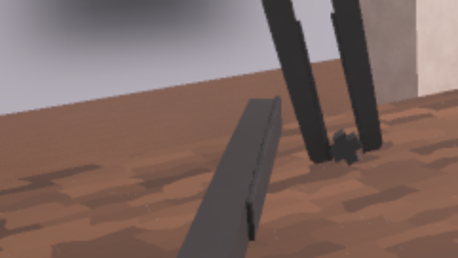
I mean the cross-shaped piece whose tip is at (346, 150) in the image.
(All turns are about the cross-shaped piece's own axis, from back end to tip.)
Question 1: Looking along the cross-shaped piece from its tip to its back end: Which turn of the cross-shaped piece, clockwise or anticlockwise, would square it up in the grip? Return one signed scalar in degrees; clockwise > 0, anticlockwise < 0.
18

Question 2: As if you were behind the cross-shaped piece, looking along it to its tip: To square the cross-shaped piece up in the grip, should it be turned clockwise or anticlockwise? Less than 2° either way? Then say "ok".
anticlockwise
